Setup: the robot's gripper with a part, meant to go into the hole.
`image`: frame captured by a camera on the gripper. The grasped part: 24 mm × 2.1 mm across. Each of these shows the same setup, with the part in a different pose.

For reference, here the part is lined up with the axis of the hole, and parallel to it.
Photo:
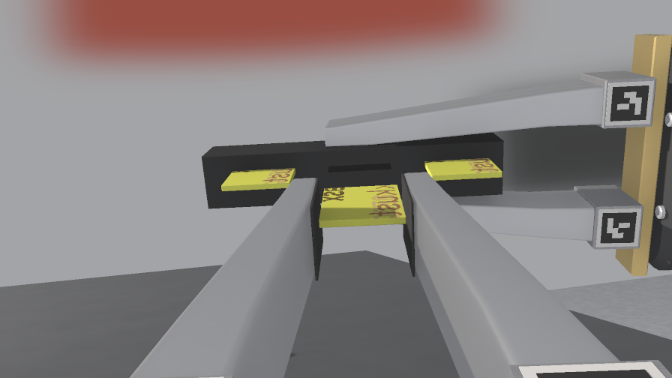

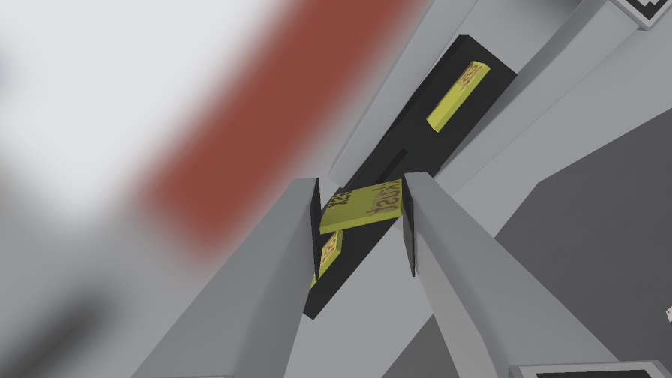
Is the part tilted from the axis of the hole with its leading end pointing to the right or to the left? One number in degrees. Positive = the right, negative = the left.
5
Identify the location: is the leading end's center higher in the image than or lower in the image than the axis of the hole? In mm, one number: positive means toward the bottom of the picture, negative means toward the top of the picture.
1.5
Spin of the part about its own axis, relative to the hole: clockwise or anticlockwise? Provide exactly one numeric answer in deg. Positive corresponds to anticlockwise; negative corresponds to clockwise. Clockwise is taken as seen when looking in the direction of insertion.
-37
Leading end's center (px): (368, 189)
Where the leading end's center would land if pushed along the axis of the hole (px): (368, 181)

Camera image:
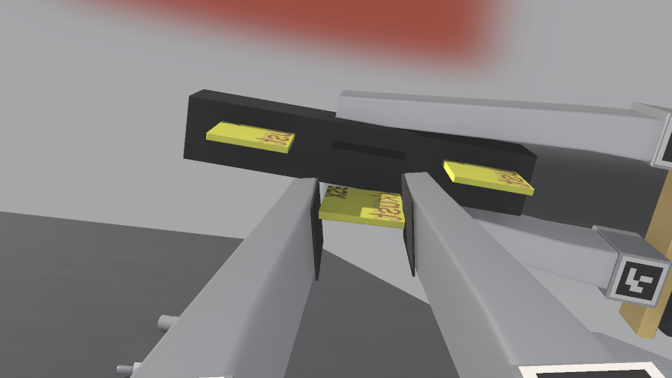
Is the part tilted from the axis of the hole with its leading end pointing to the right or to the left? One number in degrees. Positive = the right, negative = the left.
2
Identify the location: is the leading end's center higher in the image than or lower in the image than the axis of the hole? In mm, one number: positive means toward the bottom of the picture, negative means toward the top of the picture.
14.2
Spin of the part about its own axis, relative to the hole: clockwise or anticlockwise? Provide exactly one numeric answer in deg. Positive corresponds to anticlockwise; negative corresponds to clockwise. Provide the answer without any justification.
4
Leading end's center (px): (363, 192)
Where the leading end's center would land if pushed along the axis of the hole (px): (363, 191)

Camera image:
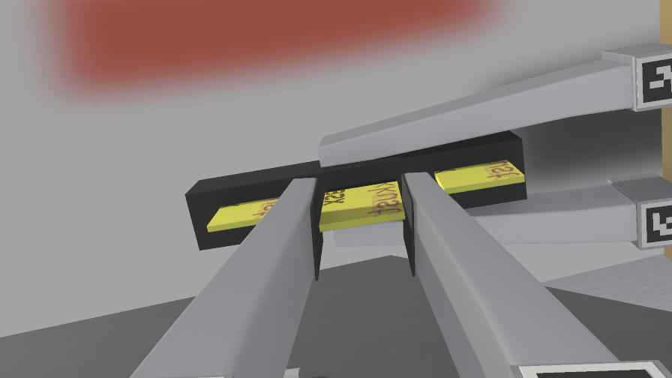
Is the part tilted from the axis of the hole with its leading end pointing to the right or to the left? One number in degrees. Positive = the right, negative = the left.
1
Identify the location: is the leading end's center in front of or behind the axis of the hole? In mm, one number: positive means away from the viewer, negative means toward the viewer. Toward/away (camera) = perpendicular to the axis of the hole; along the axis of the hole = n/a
0.0
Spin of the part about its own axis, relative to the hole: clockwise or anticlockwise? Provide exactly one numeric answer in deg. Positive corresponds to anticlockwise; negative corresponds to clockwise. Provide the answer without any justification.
0
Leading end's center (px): (361, 189)
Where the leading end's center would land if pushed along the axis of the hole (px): (361, 187)

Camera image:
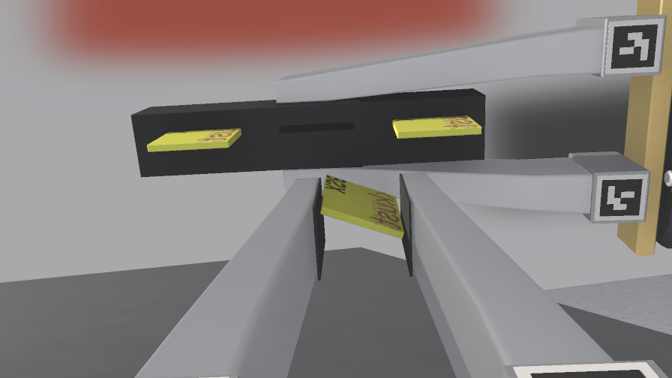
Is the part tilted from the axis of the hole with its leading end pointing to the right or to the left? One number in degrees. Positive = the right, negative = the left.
0
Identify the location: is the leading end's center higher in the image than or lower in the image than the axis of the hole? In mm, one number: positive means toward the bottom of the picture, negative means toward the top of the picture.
19.9
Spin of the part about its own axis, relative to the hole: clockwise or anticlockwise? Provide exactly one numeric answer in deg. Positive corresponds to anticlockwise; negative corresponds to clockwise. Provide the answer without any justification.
-21
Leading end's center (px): (360, 188)
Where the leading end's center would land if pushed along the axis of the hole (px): (360, 187)

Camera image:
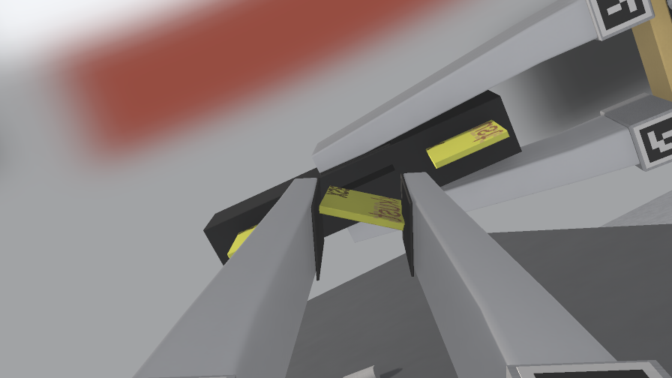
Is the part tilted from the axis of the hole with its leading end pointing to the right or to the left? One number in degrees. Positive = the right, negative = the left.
3
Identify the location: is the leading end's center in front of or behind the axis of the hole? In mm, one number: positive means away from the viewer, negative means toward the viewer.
1.8
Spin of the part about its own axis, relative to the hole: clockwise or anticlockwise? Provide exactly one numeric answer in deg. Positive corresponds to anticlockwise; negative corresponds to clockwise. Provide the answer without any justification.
-36
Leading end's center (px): (364, 195)
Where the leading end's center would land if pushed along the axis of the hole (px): (364, 186)

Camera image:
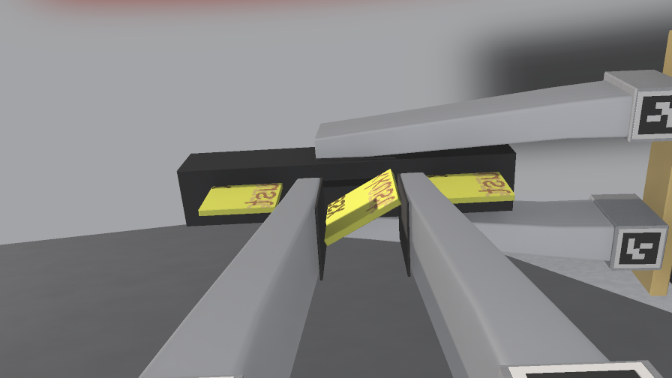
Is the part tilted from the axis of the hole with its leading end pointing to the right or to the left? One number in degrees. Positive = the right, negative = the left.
0
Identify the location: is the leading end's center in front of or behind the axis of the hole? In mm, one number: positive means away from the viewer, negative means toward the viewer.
0.4
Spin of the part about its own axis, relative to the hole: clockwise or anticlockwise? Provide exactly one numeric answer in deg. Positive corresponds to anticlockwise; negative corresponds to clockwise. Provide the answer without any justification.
28
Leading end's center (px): (360, 189)
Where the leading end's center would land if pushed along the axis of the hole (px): (360, 183)
